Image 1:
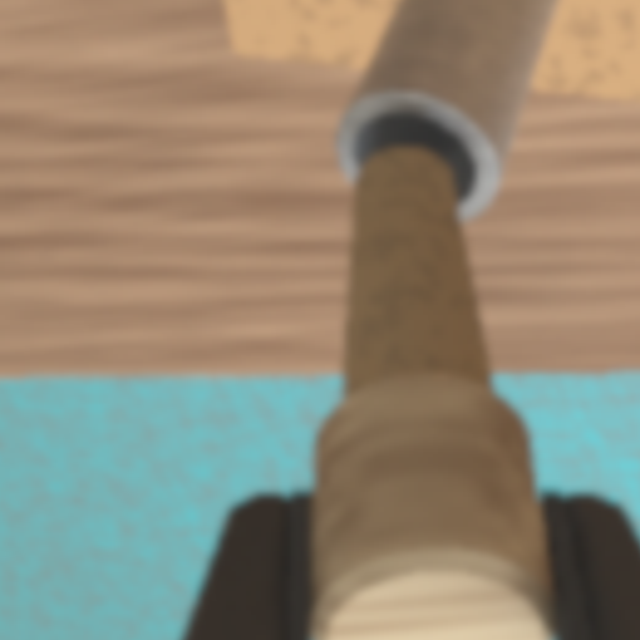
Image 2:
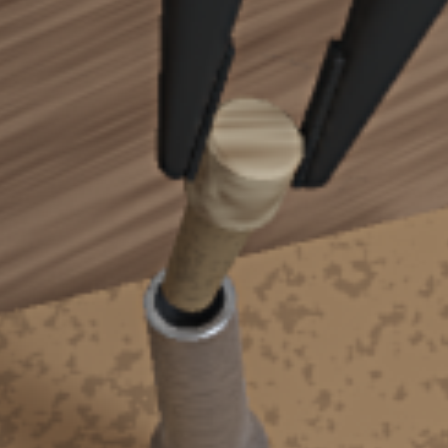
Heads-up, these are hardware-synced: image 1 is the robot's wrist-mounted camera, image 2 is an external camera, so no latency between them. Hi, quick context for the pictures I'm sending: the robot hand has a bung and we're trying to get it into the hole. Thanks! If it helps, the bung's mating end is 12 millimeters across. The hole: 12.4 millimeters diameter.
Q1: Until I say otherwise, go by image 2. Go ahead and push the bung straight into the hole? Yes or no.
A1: No. Swing the bung's back end 19 degrees left, pivoting on its leading end. Then push it straight in.
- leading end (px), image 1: (403, 184)
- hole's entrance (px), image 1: (414, 162)
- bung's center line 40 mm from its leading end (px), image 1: (431, 586)
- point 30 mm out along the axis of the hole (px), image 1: (310, 418)
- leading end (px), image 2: (187, 288)
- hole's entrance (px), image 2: (189, 298)
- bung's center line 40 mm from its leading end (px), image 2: (249, 149)
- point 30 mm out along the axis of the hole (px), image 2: (177, 200)
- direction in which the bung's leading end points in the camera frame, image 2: [-0.31, 0.69, 0.65]
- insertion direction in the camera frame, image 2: [0.01, 0.68, 0.73]
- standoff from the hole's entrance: 3.1 mm
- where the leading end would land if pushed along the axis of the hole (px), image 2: (189, 298)
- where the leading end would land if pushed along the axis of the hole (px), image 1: (413, 162)
